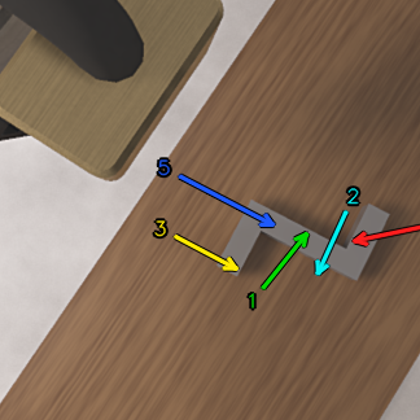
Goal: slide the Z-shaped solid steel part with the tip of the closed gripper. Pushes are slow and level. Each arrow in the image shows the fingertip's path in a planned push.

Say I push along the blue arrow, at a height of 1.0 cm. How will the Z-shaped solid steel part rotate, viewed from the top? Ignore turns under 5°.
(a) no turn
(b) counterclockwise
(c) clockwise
a

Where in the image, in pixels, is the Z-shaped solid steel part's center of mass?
[301, 240]

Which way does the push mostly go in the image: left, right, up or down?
right

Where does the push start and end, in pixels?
From [180, 176] to [272, 224]
